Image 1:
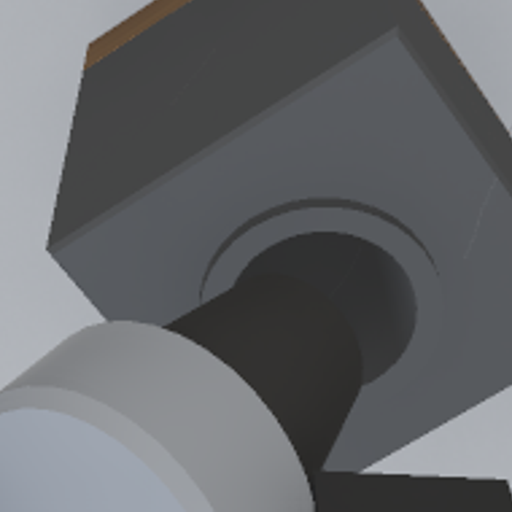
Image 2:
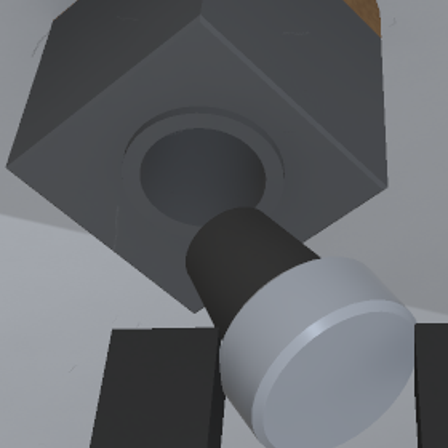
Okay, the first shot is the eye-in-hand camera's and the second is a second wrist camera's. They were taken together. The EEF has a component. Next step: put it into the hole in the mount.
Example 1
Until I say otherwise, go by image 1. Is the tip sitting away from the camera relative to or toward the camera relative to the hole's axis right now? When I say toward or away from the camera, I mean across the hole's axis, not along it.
toward

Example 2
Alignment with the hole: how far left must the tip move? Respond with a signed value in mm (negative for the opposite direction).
-3.2

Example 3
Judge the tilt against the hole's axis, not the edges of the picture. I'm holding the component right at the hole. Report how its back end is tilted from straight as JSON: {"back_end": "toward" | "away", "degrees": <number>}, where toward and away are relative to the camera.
{"back_end": "toward", "degrees": 9}

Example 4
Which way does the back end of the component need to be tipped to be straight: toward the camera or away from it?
The back end needs to be tipped away from the camera.

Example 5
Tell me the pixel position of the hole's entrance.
[321, 315]

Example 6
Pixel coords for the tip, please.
[290, 348]

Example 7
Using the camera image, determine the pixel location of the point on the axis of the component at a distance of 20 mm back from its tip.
[160, 486]

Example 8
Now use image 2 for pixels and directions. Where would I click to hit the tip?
[229, 247]

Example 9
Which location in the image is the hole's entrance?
[202, 178]

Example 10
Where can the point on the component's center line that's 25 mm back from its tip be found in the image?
[324, 362]

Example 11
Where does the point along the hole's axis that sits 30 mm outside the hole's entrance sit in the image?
[182, 330]

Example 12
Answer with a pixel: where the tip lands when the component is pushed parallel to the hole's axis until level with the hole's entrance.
[233, 199]

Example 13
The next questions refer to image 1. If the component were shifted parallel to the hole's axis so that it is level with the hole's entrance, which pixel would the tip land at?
[281, 276]

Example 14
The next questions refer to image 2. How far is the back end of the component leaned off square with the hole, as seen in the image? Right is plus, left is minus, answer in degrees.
32°

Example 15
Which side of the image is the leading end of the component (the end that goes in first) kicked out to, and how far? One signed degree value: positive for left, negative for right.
32°
